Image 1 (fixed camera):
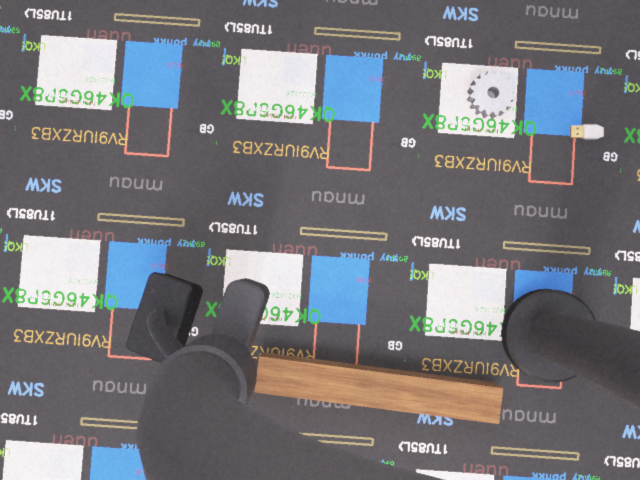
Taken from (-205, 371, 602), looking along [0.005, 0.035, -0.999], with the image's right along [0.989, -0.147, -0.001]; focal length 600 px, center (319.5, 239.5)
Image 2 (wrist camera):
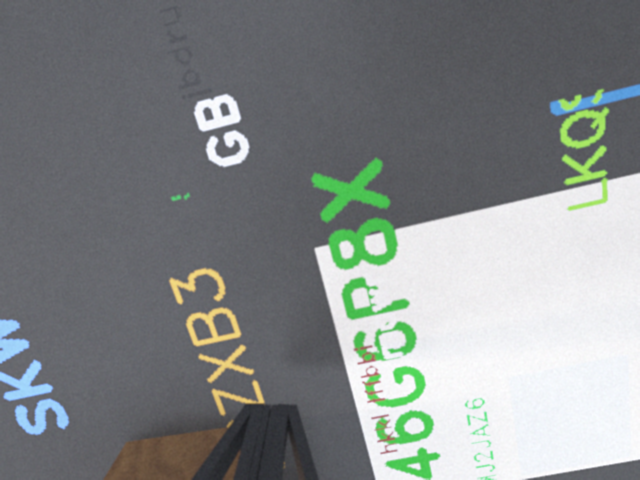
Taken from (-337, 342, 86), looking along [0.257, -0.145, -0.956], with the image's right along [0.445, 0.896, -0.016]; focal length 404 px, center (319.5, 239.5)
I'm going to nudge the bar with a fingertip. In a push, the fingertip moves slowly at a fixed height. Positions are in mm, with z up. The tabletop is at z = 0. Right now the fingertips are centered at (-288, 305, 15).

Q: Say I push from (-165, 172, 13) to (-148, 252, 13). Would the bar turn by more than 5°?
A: Yes
